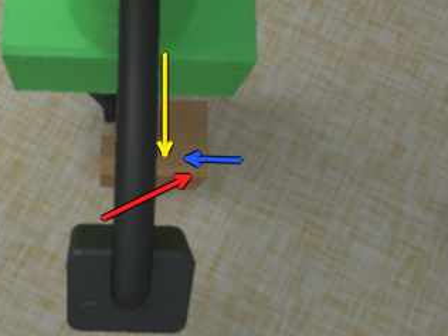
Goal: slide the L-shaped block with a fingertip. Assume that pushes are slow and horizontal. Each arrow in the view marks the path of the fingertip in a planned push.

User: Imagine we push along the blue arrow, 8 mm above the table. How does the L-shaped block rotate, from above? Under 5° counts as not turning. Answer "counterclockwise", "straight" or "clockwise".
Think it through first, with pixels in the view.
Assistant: The push goes from (240, 160) to (187, 158).
In the view, it goes mostly left.
The center of mass is at (159, 153). Projected to the push's height, it's at (158, 157).
The push's line passes through the center of mass.
Pushing left, through the center of mass, slides it with almost no turn.
Answer: straight
